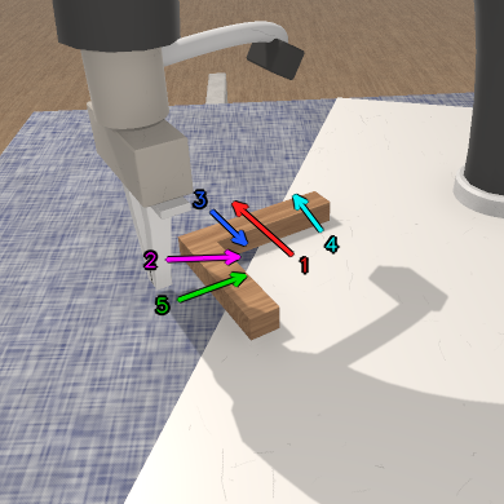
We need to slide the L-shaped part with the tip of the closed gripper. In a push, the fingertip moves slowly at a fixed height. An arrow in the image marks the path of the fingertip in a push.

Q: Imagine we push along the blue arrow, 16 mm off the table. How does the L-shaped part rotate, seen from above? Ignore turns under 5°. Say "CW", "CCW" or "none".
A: none
